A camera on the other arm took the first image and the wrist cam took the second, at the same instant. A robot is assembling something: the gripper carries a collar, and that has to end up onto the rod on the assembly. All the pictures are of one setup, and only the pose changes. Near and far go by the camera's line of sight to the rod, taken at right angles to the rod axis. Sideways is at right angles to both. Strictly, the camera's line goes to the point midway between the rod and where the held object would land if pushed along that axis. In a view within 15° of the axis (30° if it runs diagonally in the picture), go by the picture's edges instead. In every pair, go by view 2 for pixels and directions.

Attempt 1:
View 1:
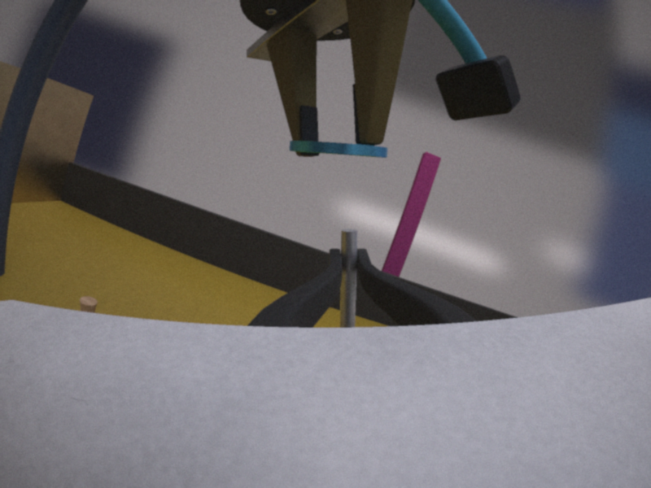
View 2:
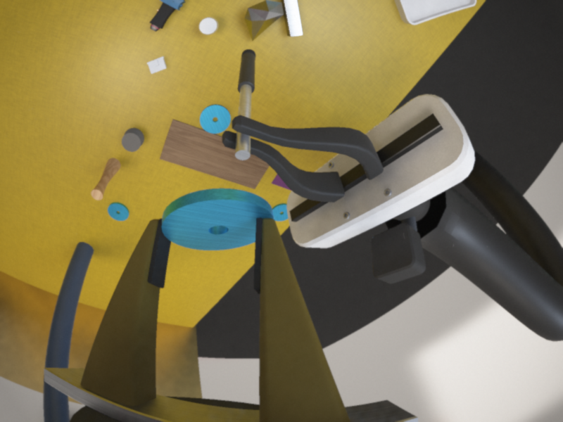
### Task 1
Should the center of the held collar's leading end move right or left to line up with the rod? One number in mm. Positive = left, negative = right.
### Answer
-8

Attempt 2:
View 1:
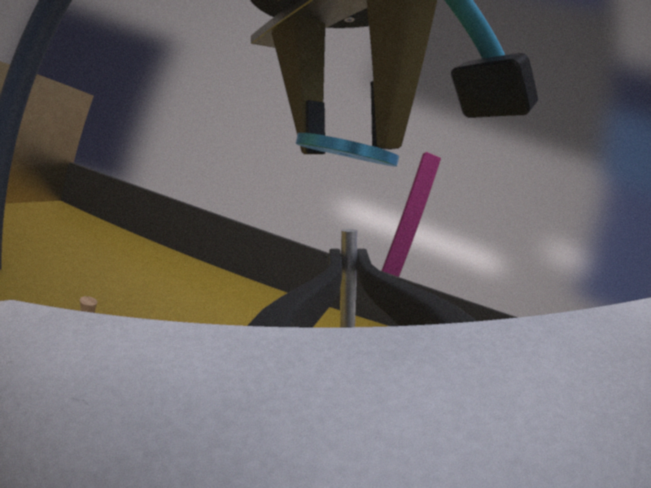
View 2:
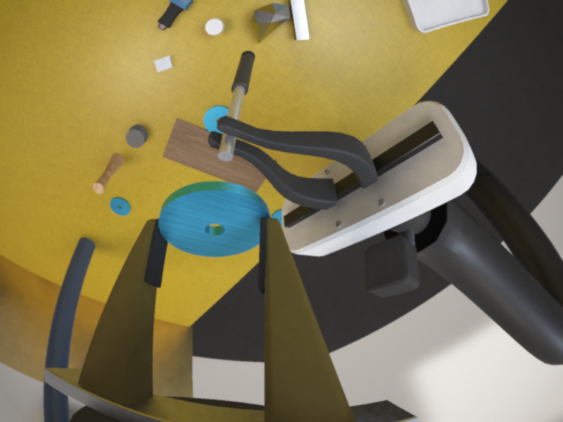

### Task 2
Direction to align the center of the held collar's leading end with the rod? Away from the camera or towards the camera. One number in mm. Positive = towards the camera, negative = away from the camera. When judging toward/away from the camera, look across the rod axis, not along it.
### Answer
2

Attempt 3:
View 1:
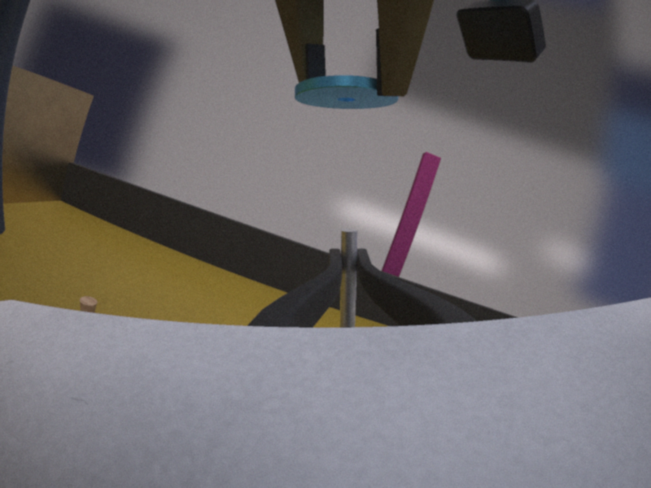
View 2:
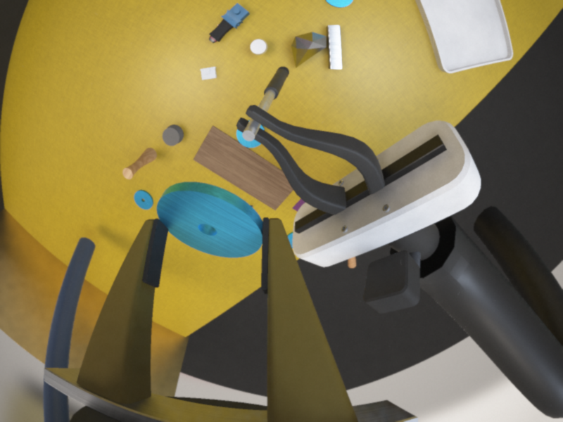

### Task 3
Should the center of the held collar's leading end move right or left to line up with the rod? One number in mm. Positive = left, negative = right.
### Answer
1

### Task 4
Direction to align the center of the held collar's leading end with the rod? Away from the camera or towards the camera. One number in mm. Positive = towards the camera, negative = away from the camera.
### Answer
2

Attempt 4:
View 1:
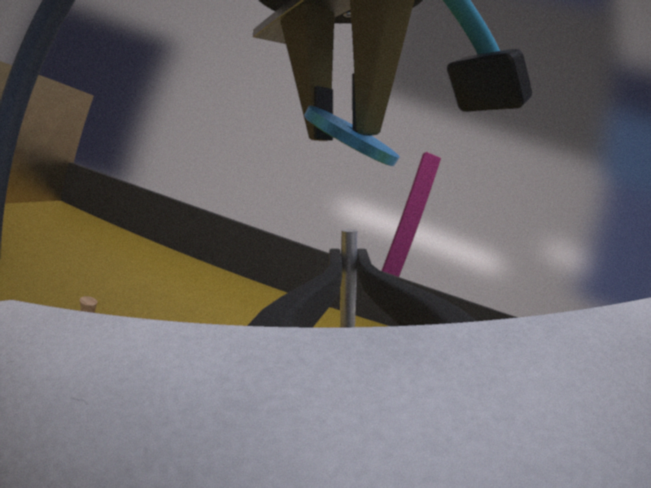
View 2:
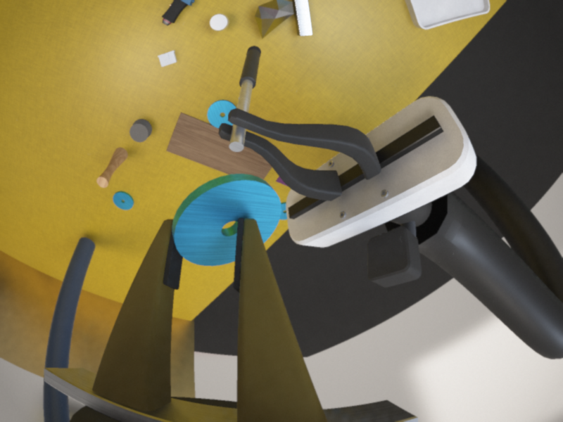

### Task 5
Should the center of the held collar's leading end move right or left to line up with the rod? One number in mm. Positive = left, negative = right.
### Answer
0

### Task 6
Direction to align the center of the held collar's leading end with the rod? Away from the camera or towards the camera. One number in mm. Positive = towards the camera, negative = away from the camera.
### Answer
0

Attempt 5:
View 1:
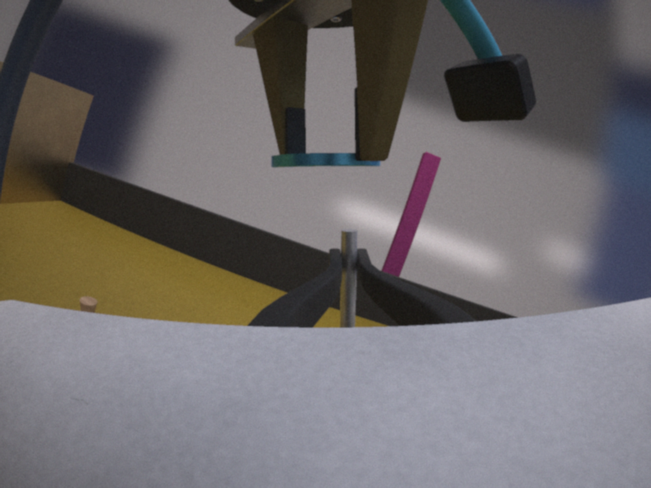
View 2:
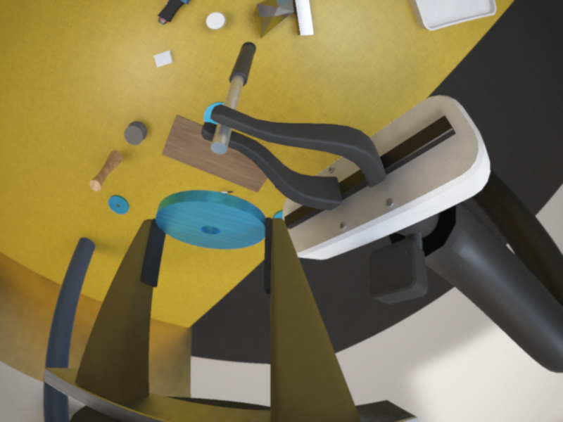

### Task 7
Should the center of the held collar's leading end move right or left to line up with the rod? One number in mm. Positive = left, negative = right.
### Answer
3

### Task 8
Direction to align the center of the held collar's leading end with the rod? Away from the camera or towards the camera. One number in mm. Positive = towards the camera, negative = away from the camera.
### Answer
10
